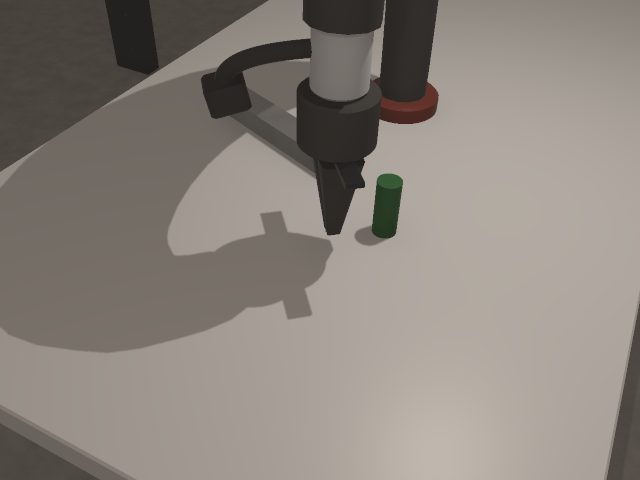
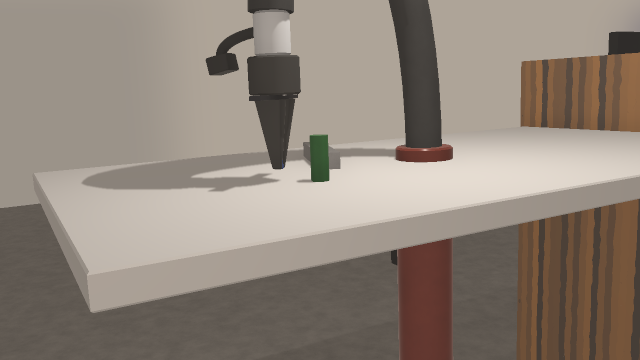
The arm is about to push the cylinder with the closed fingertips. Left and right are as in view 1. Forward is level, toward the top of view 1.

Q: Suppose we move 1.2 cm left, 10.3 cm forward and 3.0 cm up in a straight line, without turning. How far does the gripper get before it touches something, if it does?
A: All the way
